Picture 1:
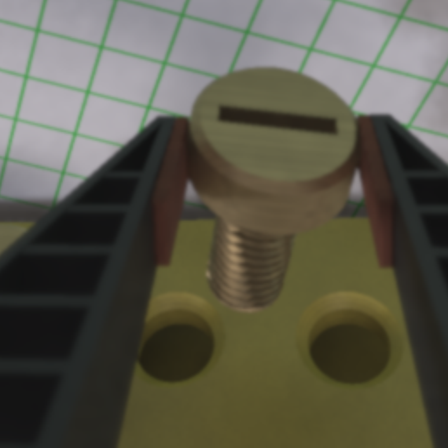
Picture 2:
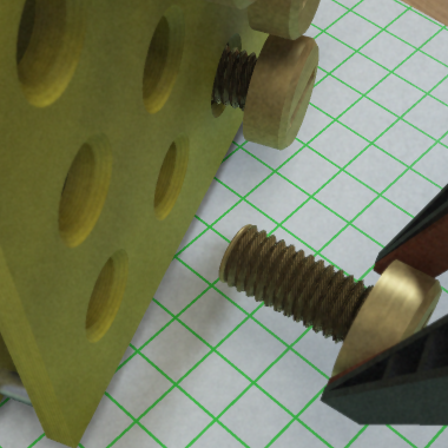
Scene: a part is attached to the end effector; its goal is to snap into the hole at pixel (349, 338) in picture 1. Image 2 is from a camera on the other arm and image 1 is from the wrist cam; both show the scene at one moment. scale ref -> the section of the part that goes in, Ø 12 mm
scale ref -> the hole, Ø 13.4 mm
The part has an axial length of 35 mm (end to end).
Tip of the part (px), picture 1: (244, 279)
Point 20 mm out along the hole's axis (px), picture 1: (348, 261)
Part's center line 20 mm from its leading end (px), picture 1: (262, 193)
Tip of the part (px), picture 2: (235, 252)
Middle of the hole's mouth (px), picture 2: (107, 296)
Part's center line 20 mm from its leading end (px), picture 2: (334, 304)
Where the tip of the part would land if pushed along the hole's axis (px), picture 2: (143, 223)
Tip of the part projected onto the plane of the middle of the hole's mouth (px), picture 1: (251, 346)
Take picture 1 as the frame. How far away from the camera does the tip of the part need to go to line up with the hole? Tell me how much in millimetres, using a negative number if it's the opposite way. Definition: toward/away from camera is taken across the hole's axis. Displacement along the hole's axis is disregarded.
1.2
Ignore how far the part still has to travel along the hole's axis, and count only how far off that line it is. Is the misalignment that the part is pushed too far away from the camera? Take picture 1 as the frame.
No
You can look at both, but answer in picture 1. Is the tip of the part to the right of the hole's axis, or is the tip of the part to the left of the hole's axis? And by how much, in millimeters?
Left, 15.8 mm
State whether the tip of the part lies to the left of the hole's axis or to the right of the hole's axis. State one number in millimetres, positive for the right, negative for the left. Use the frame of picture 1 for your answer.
-15.8
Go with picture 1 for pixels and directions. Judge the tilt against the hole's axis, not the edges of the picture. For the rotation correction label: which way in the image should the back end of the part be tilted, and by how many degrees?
Left, 11°
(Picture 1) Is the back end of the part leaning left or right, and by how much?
Right, 11°
